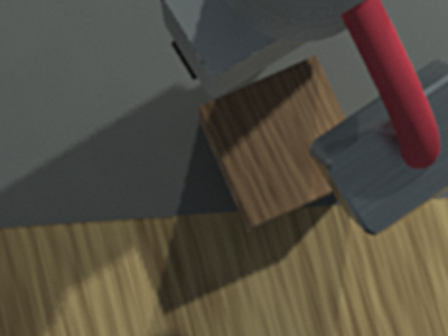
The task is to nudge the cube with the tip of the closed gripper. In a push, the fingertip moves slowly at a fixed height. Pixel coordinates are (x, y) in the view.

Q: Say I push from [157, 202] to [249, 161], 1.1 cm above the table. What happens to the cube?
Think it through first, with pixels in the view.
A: In the view, it goes mostly right.
The center of mass is at [280, 145]. Projected to the push's height, it's at [278, 149].
The push's line passes through the center of mass.
Pushing right, through the center of mass, slides it with almost no turn.
Answer: It slides along with almost no turn.
